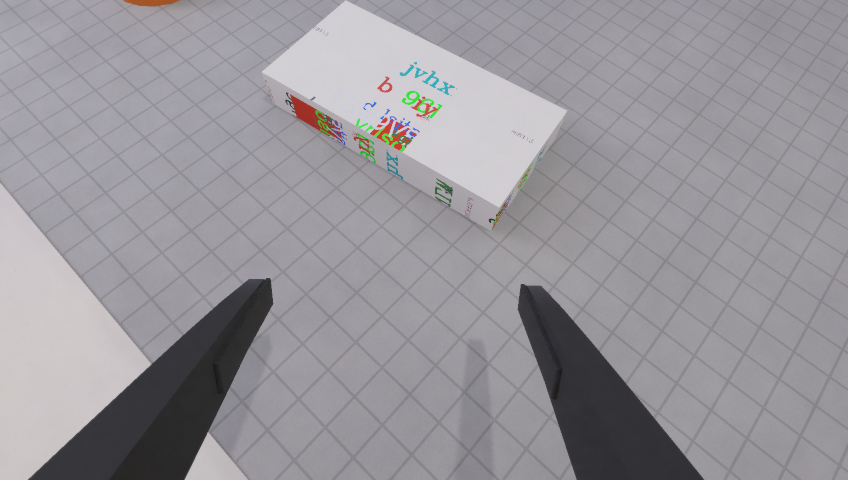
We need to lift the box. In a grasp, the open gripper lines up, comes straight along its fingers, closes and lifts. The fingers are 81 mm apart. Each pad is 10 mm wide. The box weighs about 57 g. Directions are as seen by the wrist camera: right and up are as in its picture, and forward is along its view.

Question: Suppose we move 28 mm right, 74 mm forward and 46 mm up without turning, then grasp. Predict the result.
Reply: It slips out as the fingers close.

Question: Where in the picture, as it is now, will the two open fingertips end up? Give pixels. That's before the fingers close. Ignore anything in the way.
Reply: (380, 178) and (546, 183)

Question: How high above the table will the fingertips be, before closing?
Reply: 13 mm
